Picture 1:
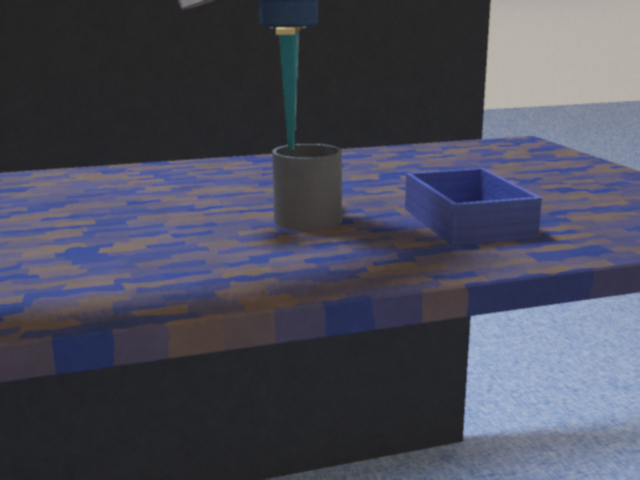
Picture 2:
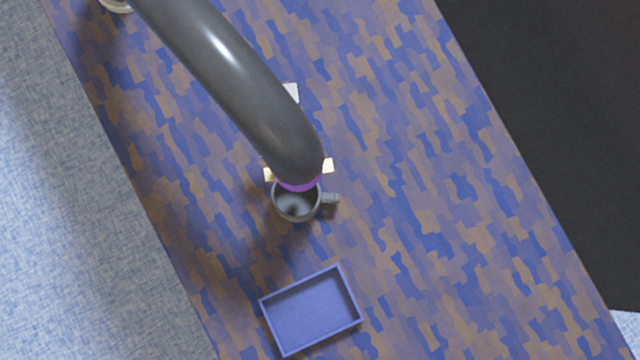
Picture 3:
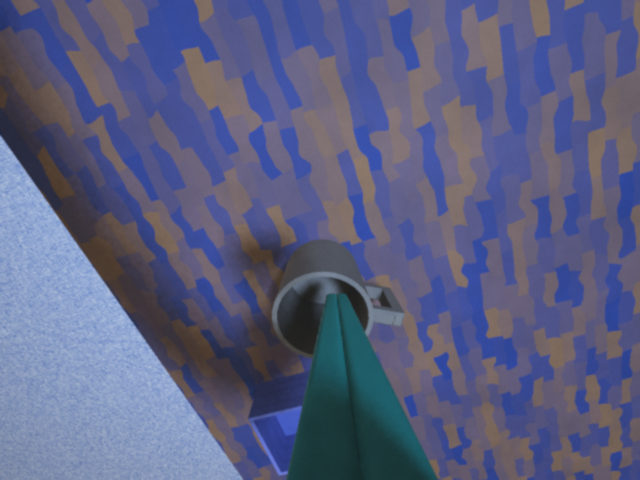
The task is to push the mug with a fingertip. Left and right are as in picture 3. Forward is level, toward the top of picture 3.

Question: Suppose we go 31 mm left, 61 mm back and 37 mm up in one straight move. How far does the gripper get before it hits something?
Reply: All the way
